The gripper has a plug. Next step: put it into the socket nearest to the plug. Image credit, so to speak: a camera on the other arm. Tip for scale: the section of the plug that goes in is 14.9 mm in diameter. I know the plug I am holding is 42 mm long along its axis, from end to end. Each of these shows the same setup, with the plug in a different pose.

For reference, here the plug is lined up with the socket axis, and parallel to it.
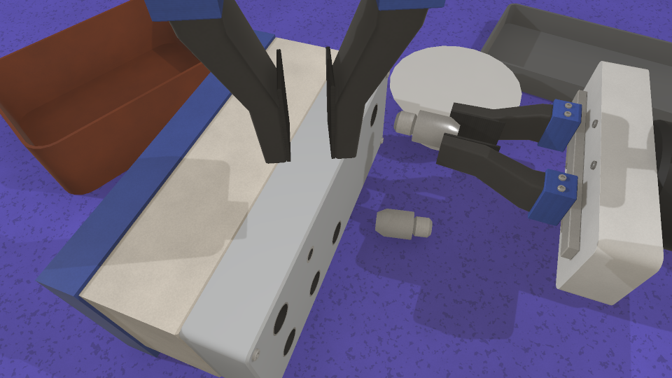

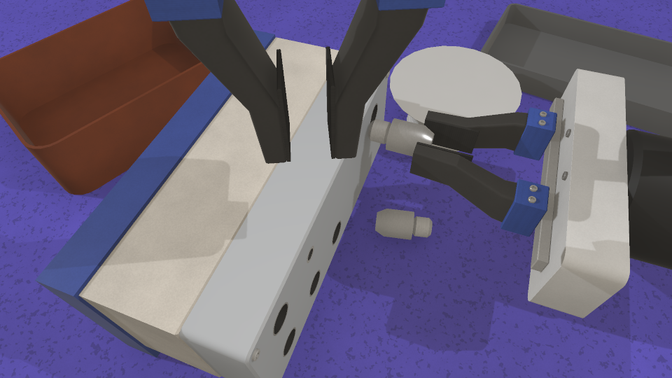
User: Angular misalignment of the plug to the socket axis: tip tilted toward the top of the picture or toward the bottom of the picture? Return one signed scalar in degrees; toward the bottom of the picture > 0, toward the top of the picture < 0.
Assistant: 0

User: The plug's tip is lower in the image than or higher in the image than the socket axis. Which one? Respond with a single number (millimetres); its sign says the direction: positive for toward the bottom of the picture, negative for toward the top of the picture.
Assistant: 9

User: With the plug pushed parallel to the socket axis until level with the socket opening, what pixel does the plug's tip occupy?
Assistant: (368, 128)

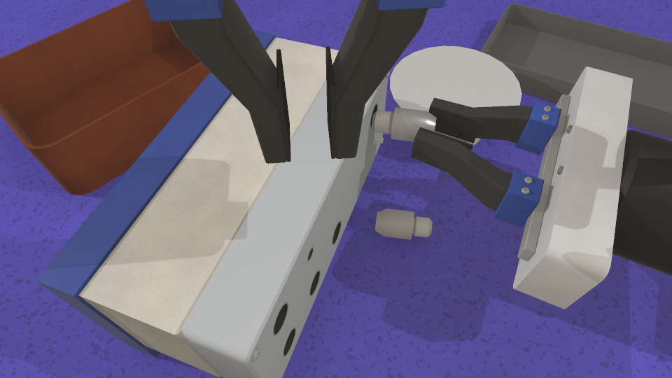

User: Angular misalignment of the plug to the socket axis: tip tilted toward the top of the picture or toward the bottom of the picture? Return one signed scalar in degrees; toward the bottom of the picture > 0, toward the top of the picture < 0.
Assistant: 7

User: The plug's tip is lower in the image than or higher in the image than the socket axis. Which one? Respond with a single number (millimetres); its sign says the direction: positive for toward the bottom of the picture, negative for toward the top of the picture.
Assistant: 4

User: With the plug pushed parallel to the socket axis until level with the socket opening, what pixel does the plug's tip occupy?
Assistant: (372, 120)

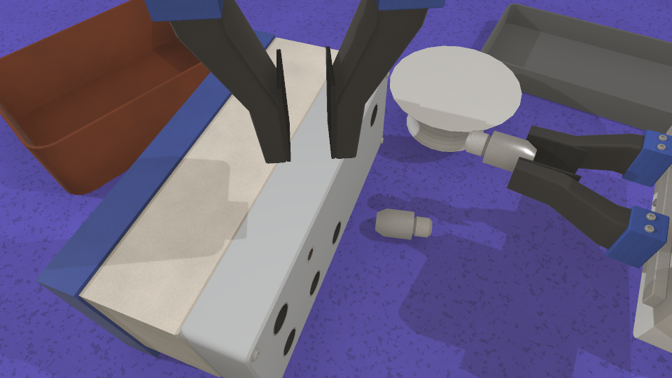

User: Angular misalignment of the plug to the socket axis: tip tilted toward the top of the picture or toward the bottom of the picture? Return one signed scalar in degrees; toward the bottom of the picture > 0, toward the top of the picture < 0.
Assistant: -4

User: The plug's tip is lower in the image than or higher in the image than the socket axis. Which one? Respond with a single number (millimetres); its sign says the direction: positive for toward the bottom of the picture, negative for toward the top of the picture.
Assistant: 1

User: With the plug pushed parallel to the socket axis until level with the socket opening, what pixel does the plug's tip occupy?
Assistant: (373, 117)

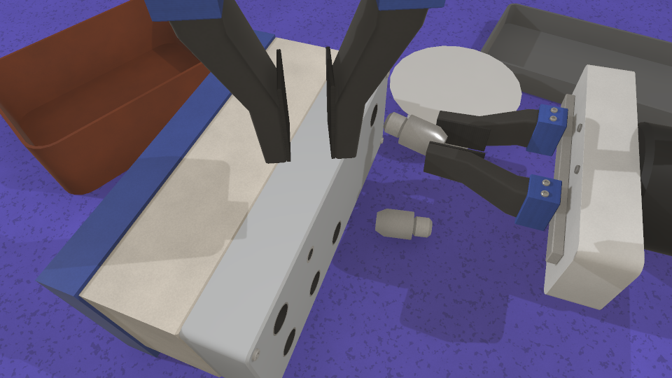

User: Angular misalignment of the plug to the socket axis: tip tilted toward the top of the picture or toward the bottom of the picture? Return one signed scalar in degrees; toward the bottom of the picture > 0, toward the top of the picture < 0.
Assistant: -10

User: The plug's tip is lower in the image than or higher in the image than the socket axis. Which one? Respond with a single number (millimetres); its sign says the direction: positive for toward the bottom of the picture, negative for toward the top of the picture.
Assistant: 1

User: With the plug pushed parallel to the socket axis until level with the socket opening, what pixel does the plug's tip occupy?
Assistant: (373, 117)
